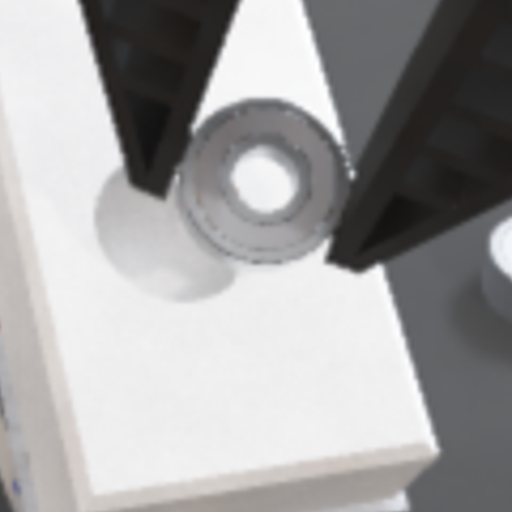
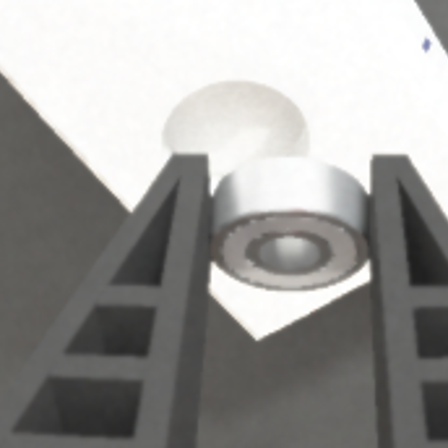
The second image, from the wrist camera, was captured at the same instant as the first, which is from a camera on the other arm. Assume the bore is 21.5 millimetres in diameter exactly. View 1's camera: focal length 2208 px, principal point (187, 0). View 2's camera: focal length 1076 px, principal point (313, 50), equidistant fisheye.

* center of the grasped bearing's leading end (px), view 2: (290, 204)
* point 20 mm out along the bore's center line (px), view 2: (240, 231)
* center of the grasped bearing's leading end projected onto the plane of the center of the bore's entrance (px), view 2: (282, 138)
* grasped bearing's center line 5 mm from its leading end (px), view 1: (263, 182)
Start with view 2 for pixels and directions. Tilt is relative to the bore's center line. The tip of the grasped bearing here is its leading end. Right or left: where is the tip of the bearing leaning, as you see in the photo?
right
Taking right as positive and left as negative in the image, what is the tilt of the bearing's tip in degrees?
6°
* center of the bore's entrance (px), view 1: (174, 225)
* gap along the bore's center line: 16 mm
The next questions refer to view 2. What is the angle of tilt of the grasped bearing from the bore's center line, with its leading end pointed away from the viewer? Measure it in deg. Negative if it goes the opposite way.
-19
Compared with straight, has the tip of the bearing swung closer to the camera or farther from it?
closer
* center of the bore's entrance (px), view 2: (235, 144)
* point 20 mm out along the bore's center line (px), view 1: (217, 155)
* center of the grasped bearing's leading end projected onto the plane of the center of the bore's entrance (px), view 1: (224, 242)
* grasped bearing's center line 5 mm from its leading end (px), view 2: (289, 236)
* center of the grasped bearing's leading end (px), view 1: (259, 189)
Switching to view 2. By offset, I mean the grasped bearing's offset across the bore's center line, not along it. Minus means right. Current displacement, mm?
-7 mm
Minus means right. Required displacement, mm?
7 mm
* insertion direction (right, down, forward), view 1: [-0.27, 0.51, 0.82]
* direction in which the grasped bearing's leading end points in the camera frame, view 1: [-0.07, 0.26, 0.96]
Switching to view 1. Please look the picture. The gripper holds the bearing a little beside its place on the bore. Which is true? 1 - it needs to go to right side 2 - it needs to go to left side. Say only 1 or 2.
2
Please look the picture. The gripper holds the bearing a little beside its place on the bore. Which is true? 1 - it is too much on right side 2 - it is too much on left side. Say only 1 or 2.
1
